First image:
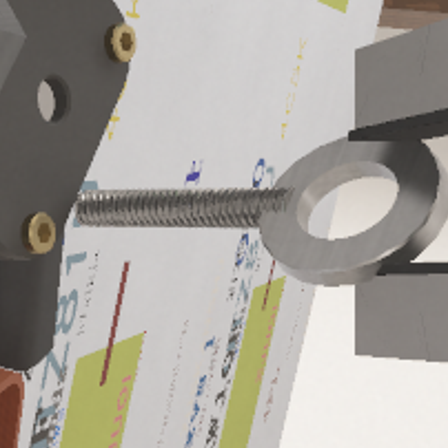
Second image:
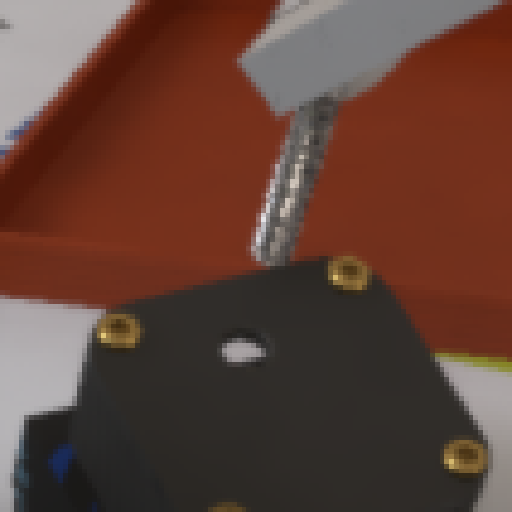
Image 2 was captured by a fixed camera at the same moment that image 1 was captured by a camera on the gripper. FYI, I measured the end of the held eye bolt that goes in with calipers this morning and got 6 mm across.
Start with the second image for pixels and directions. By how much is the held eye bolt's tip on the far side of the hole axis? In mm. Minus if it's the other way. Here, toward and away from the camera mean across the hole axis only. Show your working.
The second image: tip at (271, 254), hole at (246, 347)
The first image: tip at (85, 208), hole at (54, 99)
Let g be the gap along the axis, d the offset away from the second image's camera, and s the offset to the right in the second image
s ≈ -0.2 mm
In the second image it looks 13.9 mm out along the axis: 0.68 g + 0.73 d = 13.9
In the first image it looks 17.7 mm across the axis (down is positive): 0.99 d + 0.15 s = 17.7
Solving: g = 1.2 mm, d = 17.9 mm
Final answer: 17.9
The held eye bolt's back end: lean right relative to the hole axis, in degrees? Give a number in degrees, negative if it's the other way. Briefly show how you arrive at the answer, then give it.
Tip at (271, 254)
20 mm back along its center line: (303, 153)
If it were straight, that would be at (299, 156)
The difference has a component of 2.8 px right
At about 7.1 px/mm, that's 2.8 / 7.1 = 0.4 mm
Its back end leans asin(0.4 / 20) = 1° that way, so its tip points left
Final answer: 1
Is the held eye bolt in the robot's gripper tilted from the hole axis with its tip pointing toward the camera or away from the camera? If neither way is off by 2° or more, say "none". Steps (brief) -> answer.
If it were straight, the held eye bolt would be seen about 45° from end-on
It's seen about 48° from end-on
Its back end leans 48 - 45 = 3° away from the camera, so its tip points toward the camera
Final answer: toward
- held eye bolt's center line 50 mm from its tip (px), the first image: (418, 207)
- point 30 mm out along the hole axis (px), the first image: (235, 73)
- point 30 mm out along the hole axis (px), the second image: (288, 200)
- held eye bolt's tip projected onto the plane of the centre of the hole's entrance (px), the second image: (270, 259)
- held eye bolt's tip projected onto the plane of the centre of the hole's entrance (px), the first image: (78, 208)
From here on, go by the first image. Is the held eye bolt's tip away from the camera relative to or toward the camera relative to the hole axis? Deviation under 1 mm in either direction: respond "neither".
away
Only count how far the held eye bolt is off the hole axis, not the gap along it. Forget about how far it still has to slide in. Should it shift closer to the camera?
Yes
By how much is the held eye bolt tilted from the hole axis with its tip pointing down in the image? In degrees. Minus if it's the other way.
-3
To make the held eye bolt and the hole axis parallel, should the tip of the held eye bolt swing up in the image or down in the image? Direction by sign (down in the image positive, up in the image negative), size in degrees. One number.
3
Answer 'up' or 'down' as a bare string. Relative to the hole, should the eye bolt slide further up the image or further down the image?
up
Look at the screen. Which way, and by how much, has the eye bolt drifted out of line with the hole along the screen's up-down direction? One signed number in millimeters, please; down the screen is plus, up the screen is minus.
+17.5 mm
